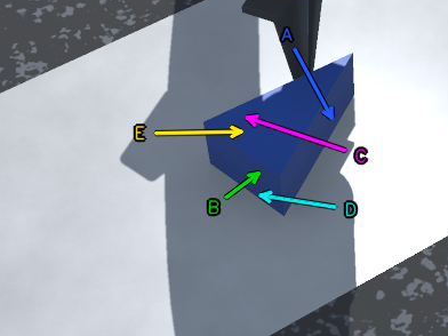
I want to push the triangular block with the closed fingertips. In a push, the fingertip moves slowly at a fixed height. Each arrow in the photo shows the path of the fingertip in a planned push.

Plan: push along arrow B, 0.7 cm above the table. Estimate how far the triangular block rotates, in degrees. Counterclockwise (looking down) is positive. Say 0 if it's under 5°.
0
